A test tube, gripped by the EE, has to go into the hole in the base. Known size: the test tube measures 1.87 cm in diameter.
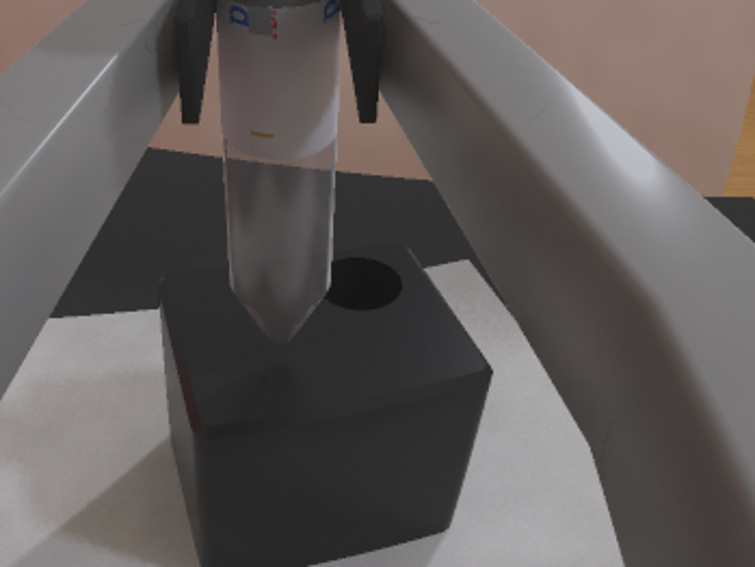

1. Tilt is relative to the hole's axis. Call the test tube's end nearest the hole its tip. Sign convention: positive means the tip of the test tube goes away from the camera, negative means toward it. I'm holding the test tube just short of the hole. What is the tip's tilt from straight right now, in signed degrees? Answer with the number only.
6.1
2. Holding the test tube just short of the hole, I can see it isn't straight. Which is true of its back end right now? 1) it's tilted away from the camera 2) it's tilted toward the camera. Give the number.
2
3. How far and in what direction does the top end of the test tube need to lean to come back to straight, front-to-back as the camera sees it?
6.1° away from the camera
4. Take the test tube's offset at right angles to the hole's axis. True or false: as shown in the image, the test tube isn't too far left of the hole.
False
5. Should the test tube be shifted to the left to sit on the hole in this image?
No
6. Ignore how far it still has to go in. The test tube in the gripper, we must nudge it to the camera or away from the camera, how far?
Away from the camera, 25.3 mm.
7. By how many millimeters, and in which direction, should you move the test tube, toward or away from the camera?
25.3 mm away from the camera
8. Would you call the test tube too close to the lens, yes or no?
Yes
